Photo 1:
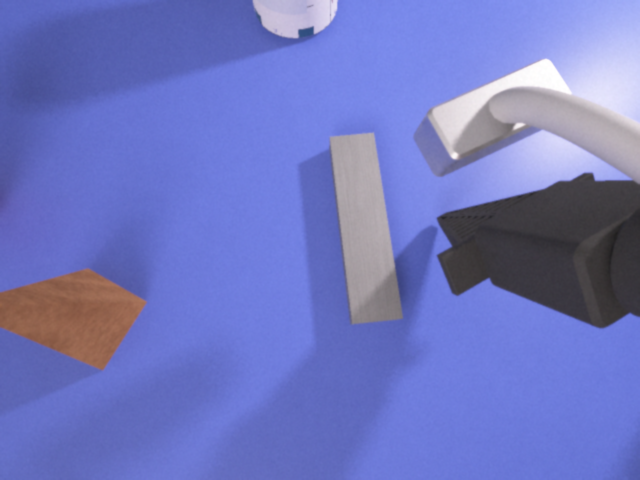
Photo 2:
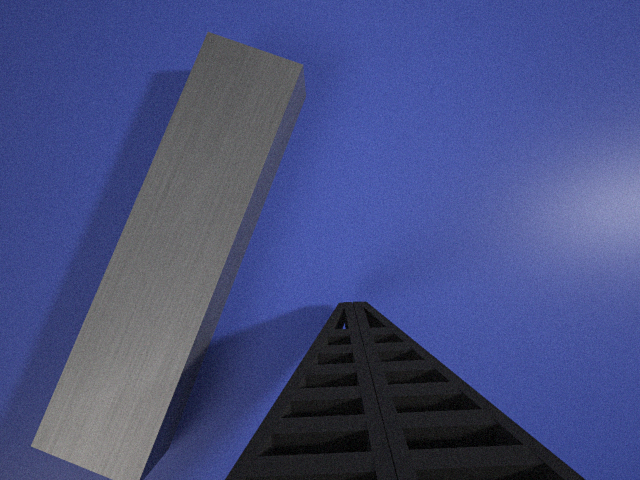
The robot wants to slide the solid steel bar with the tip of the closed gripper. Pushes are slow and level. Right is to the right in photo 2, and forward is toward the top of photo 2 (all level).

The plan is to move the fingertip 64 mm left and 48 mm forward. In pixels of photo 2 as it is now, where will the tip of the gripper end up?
(172, 172)

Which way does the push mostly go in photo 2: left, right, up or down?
left

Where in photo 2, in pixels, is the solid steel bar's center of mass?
(187, 247)

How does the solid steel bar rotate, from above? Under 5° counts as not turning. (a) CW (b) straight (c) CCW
c

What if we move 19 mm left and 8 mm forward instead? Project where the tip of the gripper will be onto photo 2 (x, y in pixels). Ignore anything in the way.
(297, 284)

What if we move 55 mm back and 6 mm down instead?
(352, 467)
